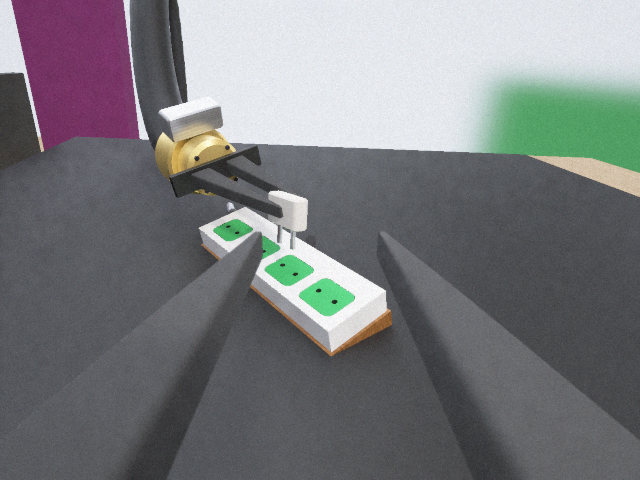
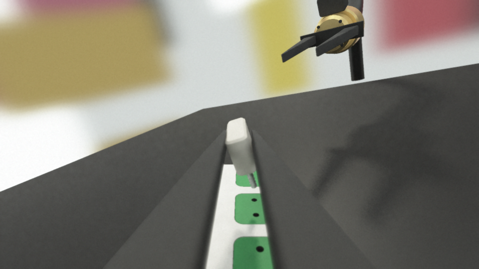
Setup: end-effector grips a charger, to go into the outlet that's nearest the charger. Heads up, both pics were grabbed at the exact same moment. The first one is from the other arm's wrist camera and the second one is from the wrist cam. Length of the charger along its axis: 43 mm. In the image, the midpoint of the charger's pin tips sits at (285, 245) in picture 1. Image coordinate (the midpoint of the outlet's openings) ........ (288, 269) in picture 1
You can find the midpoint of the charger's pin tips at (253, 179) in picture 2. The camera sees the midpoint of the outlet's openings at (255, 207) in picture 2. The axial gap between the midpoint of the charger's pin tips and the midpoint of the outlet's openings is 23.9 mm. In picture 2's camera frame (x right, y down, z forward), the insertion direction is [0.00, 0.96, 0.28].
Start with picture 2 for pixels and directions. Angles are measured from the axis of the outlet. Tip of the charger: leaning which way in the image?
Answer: Right

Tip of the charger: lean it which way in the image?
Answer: Left

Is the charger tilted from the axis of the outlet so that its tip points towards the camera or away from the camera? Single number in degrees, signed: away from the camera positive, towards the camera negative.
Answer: 7.6

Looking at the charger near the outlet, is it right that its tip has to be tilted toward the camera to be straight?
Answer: Yes

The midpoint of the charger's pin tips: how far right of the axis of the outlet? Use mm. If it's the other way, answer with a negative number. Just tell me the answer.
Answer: -1.8

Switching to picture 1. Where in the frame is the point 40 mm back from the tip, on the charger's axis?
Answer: (287, 198)

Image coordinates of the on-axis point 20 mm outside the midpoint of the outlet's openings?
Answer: (285, 250)

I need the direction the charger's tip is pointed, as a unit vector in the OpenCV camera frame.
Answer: [-0.05, 0.95, 0.30]

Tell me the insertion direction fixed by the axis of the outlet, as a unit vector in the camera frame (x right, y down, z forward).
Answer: [0.12, 0.83, 0.55]

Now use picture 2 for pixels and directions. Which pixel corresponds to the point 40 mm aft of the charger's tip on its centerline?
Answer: (236, 131)

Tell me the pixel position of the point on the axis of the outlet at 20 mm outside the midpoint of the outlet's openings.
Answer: (255, 183)

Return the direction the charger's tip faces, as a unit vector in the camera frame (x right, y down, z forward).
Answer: [0.30, 0.88, 0.36]

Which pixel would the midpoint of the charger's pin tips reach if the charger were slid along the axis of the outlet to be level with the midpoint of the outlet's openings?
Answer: (252, 207)

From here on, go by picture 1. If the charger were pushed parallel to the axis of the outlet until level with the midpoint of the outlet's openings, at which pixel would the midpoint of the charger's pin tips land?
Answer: (290, 268)

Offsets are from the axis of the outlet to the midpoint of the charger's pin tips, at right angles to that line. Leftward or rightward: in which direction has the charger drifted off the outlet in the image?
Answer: Rightward

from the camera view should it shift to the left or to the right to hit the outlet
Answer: to the left
